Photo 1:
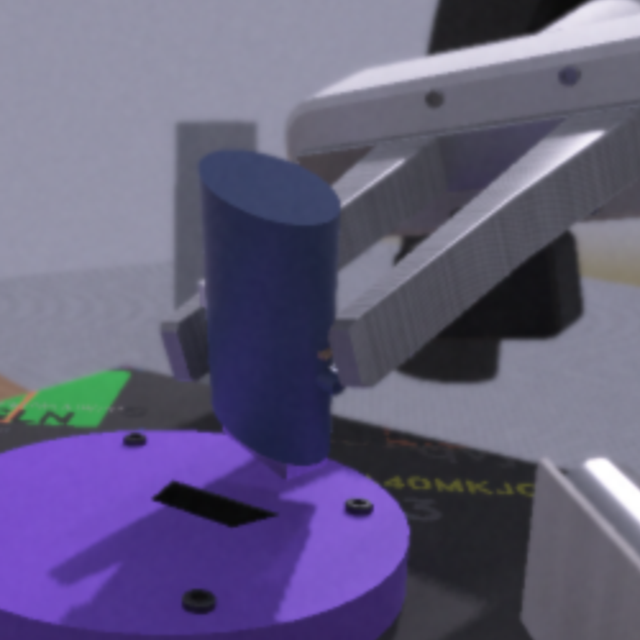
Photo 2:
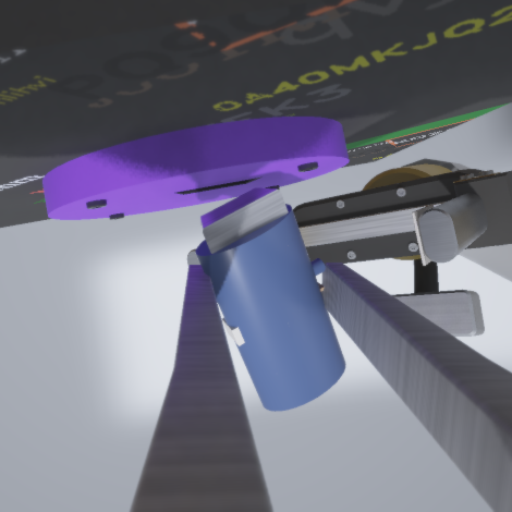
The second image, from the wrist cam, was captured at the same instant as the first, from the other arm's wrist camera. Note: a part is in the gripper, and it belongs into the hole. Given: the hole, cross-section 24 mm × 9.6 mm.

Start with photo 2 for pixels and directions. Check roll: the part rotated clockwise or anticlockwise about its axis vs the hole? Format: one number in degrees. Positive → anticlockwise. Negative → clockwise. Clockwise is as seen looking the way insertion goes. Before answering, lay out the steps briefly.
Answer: Across its tip, its midline runs from (198, 224) to (269, 186)
Matched to the hole, that would run from (196, 221) to (272, 188)
So it's rolled about 11° clockwise
So: -11

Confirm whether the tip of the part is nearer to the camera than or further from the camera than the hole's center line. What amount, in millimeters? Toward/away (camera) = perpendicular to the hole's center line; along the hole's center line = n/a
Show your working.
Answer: Photo 2: tip at (234, 205), hole at (216, 187)
Photo 1: tip at (269, 446), hole at (207, 504)
Let g be the gap along the axis, d the offset away from photo 2's camera, and s the offset to the right in photo 2
s ≈ 3.6 mm
In photo 2 it looks 5.1 mm out along the axis: 0.99 g + 0.11 d = 5.1
In photo 1 it looks 11.5 mm across the axis (right is positive): -0.51 d + 0.86 s = 11.5
Solving: g = 7.0 mm, d = -16.5 mm
So: Nearer, 16.5 mm

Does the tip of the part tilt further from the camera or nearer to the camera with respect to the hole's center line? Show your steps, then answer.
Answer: If it were straight, the part would be seen about 86° from end-on
It's seen about 111° from end-on
Its rear end leans 111 - 86 = 25° further from the camera, so its tip points nearer to the camera
So: Nearer

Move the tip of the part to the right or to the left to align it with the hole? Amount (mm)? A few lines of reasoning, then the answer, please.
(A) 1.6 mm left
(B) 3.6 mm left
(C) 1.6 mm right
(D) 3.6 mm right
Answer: Tip at (234, 205), hole at (216, 187)
Gap along the axis ≈ 6.9 mm
Pushed straight in, it lands at (229, 177)
Its miss has a component of 13.9 px to the right
Scale that way ≈ 3.82 px/mm
Offset = 13.9 / 3.82 = 3.6 mm
So: B

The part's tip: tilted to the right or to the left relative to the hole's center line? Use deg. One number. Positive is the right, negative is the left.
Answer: -10

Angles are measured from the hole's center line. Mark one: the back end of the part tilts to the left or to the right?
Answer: right
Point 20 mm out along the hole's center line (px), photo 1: (209, 398)
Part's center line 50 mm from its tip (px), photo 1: (267, 228)
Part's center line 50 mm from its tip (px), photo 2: (295, 360)
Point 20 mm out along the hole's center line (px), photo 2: (229, 257)
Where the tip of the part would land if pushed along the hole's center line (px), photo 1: (268, 481)
